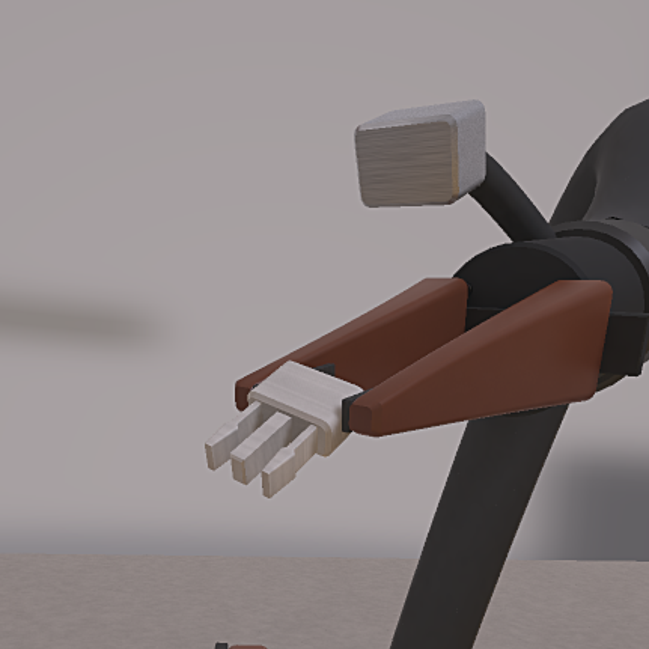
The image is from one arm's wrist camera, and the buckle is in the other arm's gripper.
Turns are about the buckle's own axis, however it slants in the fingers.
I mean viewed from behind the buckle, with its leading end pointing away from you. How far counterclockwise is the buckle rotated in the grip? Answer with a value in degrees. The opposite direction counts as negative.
14
